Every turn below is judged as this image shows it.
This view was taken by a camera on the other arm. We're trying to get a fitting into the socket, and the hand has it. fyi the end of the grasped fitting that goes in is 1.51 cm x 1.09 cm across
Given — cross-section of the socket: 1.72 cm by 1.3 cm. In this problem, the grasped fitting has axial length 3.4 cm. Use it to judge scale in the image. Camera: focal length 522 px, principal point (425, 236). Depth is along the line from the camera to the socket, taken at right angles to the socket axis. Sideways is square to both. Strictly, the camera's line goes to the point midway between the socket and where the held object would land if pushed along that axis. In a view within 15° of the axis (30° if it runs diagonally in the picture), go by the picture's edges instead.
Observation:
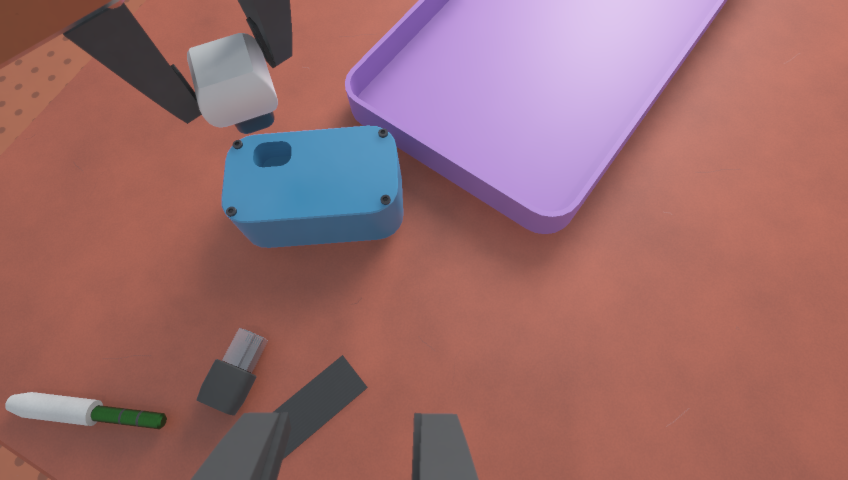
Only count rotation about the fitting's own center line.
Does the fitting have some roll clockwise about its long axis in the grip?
Yes
